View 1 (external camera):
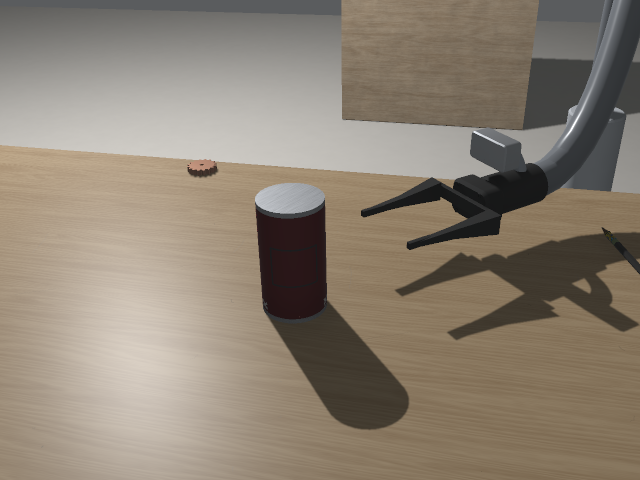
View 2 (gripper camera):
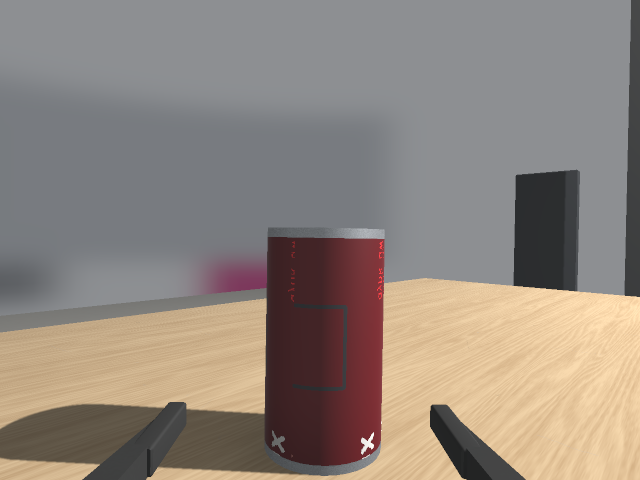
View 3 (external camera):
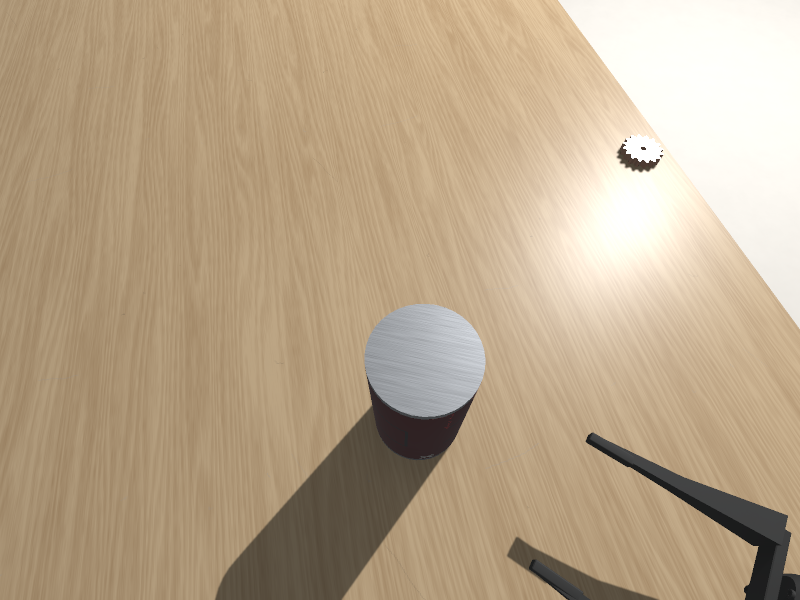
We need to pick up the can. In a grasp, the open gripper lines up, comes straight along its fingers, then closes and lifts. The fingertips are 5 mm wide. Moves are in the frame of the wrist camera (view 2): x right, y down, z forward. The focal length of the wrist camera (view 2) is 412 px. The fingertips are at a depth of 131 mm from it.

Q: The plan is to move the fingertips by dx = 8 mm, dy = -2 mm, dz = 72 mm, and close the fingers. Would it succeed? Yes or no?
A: No

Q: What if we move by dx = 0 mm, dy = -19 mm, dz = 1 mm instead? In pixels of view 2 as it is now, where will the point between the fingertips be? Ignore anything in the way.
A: (309, 355)

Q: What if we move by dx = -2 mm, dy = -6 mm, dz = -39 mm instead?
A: (296, 460)

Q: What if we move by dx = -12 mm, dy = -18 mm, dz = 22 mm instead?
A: (277, 342)

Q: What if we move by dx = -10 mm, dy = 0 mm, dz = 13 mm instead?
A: (281, 398)

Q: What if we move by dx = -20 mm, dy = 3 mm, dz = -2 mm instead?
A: (244, 427)

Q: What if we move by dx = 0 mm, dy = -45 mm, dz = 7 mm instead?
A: (309, 271)

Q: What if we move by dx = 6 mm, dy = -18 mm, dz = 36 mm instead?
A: (326, 331)

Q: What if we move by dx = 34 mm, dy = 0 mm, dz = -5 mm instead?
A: (421, 422)
